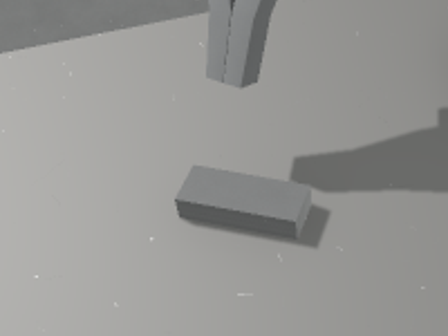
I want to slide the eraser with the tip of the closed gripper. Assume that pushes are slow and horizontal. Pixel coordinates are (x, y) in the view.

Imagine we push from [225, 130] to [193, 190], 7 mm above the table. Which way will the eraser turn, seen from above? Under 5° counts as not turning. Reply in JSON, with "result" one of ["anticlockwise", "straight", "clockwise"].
{"result": "anticlockwise"}
